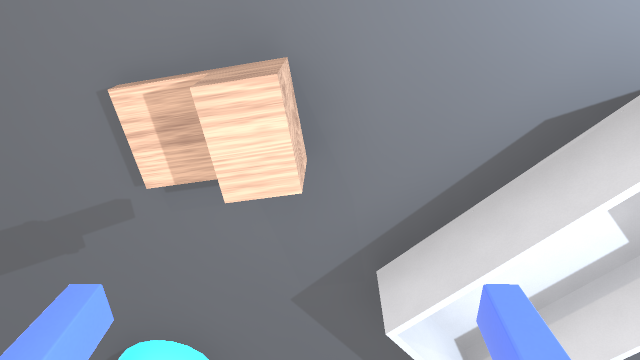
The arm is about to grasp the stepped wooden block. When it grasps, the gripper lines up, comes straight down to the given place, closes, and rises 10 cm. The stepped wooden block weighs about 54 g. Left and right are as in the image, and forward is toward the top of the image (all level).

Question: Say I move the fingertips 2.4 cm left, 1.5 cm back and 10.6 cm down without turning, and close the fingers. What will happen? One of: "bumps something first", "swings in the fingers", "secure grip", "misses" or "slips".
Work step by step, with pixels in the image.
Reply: Open fingertips: (177, 164) and (347, 163)
Their height above the table: 1.9 cm
Way in: clear.
The fingers overlap it by 1.8 cm from their tips.
Width at the pads: 3.5 cm
Once gripped, the pads press on it about 5° from head-on.
Weight: about 54 g
Center of mass: (234, 129), 2.1 cm horizontally from the middle of where it's gripped
The pads can hold that.
Answer: secure grip

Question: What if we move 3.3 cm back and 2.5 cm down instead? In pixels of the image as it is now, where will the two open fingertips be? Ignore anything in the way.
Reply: (172, 326) and (434, 327)

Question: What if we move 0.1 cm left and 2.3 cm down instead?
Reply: (147, 242) and (449, 241)

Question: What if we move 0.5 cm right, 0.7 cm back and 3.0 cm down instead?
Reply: (180, 248) and (458, 247)

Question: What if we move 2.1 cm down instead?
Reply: (147, 246) and (453, 246)

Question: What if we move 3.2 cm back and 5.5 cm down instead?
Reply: (201, 262) and (415, 262)
